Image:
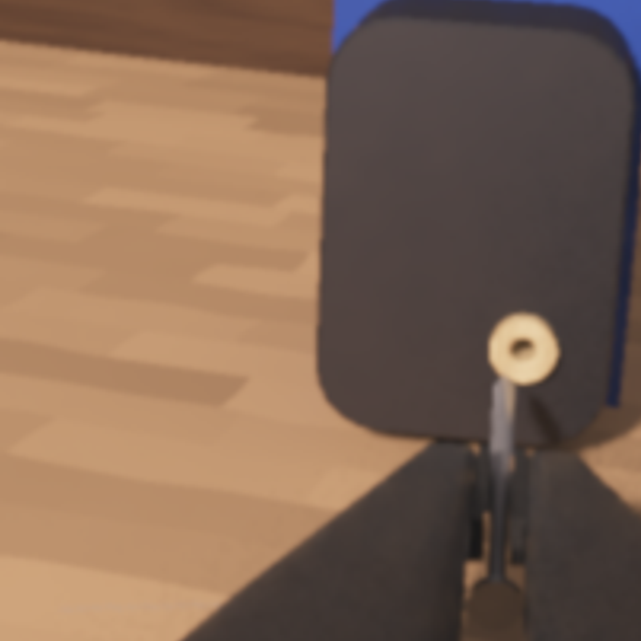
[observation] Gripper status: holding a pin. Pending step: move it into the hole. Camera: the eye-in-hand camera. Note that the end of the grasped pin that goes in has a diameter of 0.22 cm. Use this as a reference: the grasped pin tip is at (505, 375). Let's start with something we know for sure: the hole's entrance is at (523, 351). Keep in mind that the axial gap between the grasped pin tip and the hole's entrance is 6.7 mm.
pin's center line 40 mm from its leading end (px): (497, 555)
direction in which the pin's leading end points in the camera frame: [0.02, -0.34, 0.94]
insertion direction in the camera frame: [0.07, -0.30, 0.95]
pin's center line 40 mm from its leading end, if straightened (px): (478, 538)
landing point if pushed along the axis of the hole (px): (508, 354)
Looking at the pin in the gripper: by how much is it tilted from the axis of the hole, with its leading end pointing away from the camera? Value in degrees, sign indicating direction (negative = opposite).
-2
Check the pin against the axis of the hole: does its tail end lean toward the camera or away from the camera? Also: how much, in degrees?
away, 2 degrees
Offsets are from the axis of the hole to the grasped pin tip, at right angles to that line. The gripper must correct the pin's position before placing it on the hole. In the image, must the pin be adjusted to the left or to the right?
To the right
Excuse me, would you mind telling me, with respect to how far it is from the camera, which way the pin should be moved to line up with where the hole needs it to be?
Nearer the camera
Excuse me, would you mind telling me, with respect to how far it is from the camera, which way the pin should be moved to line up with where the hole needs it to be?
Nearer the camera
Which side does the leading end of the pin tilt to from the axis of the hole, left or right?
left
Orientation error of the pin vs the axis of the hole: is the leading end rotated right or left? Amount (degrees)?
left, 3 degrees
